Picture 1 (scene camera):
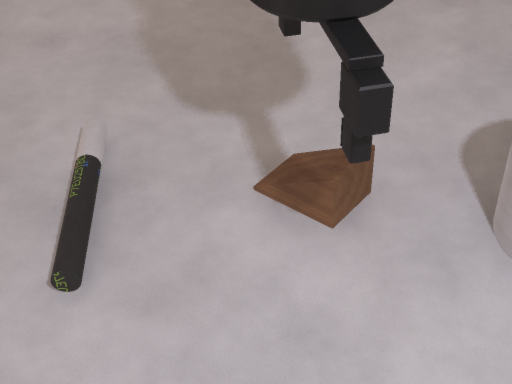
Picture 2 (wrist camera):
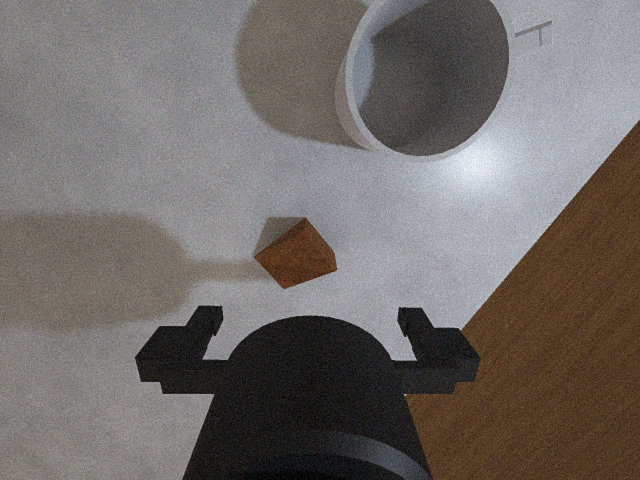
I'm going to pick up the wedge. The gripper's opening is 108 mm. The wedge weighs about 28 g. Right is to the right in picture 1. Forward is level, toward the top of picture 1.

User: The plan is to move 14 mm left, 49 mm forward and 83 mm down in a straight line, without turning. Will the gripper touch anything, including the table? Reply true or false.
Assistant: true
